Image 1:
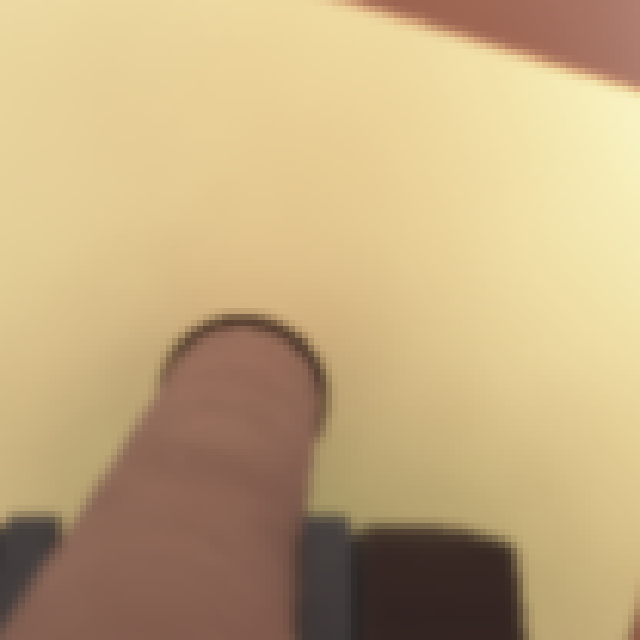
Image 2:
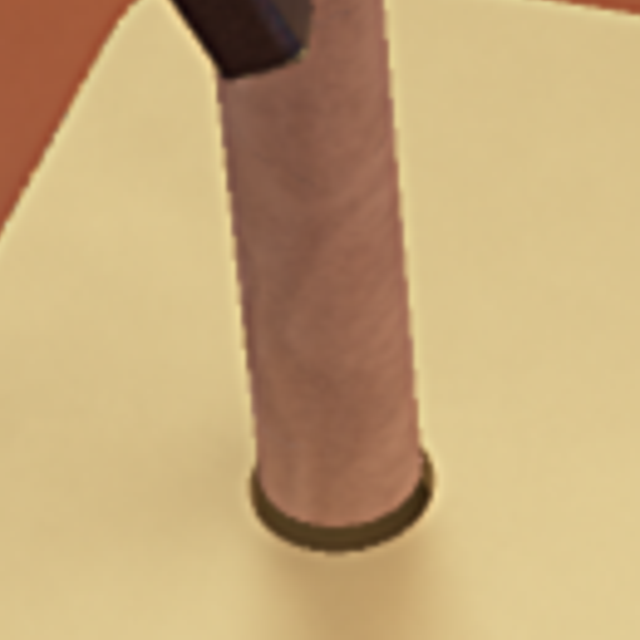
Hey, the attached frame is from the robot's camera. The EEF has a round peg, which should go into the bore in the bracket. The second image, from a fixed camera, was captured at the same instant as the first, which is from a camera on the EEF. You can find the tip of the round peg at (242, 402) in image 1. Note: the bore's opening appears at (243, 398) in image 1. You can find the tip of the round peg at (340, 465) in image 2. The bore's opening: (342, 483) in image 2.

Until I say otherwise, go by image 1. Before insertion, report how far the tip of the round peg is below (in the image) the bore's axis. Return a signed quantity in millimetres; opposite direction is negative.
0
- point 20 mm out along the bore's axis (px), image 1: (224, 453)
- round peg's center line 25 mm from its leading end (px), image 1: (216, 476)
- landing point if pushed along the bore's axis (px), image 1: (243, 398)

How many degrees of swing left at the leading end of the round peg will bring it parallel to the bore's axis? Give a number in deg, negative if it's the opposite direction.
0
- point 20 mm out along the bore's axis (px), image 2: (320, 256)

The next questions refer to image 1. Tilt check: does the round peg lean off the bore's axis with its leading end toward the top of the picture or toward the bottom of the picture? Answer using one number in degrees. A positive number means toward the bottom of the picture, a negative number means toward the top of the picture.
0
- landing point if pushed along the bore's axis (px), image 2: (342, 483)
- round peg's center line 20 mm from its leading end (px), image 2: (318, 237)
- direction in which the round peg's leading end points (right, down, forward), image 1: [-0.12, -0.18, 0.98]

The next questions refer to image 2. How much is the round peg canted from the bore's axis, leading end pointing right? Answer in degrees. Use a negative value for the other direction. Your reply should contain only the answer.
0

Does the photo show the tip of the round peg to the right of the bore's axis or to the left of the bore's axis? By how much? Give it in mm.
0 mm
